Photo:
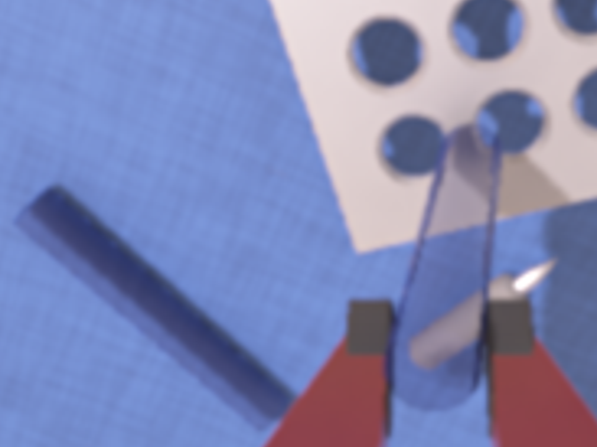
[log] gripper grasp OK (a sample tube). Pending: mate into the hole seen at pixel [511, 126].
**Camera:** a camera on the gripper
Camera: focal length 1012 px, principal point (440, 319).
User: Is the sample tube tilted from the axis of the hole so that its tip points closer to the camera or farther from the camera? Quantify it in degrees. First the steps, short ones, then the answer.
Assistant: Tip at (471, 152)
50 mm back along its center line: (454, 247)
If it were straight, that would be at (480, 261)
The difference has a component of 16.4 px closer to the camera
At about 5.02 px/mm, that's 16.4 / 5.02 = 3.3 mm
Its tail end leans asin(3.3 / 50) = 4° that way, so its tip points farther from the camera
Answer: 4 degrees farther
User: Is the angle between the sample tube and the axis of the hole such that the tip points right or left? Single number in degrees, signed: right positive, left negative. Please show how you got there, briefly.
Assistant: Tip at (471, 152)
50 mm back along its center line: (454, 247)
If it were straight, that would be at (480, 261)
The difference has a component of 24.4 px left
At about 5.68 px/mm, that's 24.4 / 5.68 = 4.3 mm
Its tail end leans asin(4.3 / 50) = 5° that way, so its tip points right
Answer: 5
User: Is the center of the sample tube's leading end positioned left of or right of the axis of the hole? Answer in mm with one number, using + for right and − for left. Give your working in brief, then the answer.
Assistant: Tip at (471, 152), hole at (511, 126)
Gap along the axis ≈ 4.1 mm
Pushed straight in, it lands at (471, 145)
Its miss has a component of 42.6 px left
Scale that way ≈ 4.54 px/mm
Offset = 42.6 / 4.54 = 9.4 mm
Answer: -9.4
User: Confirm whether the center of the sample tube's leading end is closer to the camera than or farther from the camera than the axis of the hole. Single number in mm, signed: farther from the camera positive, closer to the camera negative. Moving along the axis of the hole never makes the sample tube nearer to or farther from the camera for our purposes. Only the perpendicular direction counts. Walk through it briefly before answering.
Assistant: Tip at (471, 152), hole at (511, 126)
Gap along the axis ≈ 4.1 mm
Pushed straight in, it lands at (471, 145)
Its miss has a component of 12.8 px farther from the camera
Scale that way ≈ 4.27 px/mm
Offset = 12.8 / 4.27 = 3.0 mm
Answer: 3.0
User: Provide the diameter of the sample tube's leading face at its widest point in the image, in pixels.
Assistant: 57
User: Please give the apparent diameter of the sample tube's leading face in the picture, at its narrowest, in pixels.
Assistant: 54
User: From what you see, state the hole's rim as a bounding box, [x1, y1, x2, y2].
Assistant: [478, 93, 545, 157]
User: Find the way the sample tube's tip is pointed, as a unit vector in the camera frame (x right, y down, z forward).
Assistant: [0.09, -0.48, 0.87]
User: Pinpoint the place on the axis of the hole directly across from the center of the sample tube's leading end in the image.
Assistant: (512, 133)
